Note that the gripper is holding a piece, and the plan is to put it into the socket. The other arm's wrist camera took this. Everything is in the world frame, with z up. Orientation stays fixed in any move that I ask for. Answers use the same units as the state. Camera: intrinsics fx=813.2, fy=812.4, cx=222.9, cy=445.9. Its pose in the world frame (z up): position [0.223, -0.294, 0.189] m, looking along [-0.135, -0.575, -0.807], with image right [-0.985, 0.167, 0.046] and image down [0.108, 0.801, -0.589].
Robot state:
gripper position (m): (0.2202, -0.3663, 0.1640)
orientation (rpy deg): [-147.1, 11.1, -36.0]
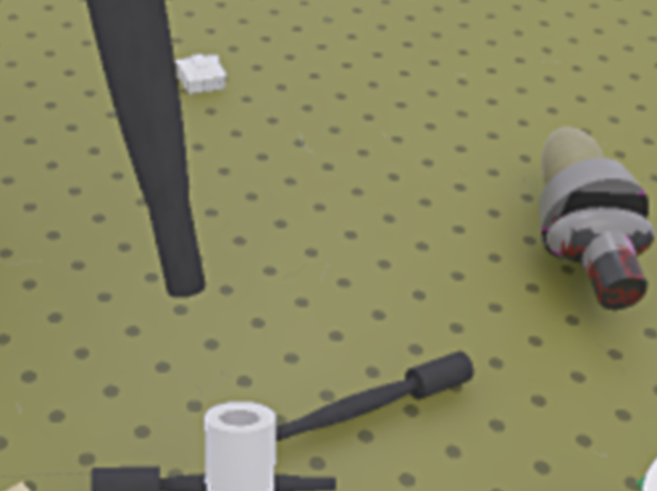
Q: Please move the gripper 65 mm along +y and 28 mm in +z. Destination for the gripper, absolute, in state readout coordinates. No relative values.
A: (0.2202, -0.3013, 0.1920)
